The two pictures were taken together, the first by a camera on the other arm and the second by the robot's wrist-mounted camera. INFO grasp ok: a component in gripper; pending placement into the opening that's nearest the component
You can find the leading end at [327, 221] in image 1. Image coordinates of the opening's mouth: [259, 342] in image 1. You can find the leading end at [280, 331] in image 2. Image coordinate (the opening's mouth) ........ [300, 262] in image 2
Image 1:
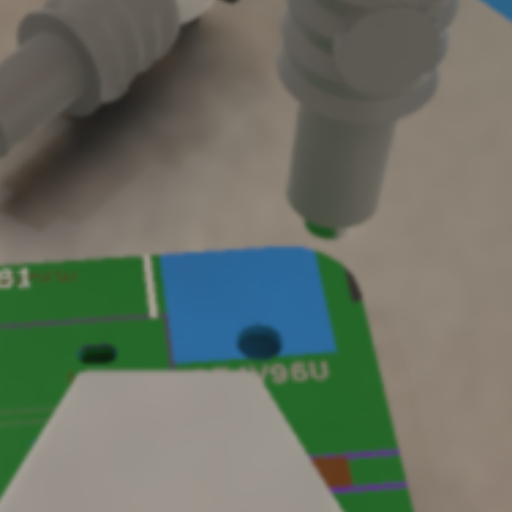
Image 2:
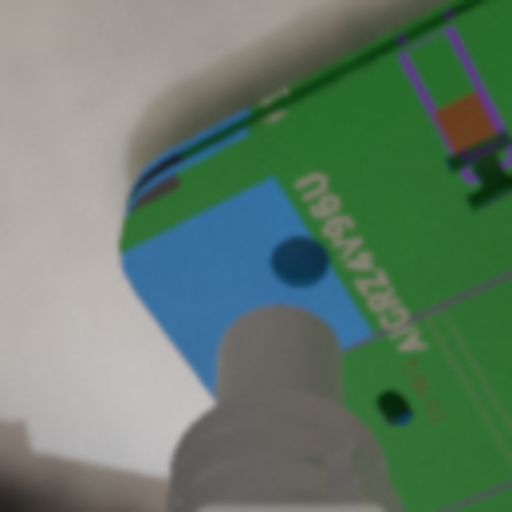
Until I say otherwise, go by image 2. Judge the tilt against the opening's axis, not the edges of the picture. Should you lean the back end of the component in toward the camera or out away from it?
away
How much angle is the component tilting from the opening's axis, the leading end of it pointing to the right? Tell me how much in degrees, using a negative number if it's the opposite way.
-1
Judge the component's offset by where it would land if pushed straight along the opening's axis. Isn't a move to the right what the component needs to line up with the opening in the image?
Yes
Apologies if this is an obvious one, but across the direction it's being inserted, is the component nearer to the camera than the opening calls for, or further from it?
nearer
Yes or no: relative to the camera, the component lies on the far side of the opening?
No
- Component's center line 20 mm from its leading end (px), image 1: [347, 119]
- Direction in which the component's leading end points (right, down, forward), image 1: [-0.03, 0.53, 0.85]
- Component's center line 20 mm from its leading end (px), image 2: [278, 429]
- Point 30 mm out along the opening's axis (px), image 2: [296, 391]
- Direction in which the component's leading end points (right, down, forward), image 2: [0.00, -0.62, 0.79]
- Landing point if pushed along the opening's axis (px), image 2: [286, 206]
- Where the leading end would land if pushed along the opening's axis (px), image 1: [309, 350]
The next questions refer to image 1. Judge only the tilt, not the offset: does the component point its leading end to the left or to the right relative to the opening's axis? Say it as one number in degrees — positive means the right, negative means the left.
-2
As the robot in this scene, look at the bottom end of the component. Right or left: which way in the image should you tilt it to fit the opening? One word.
right
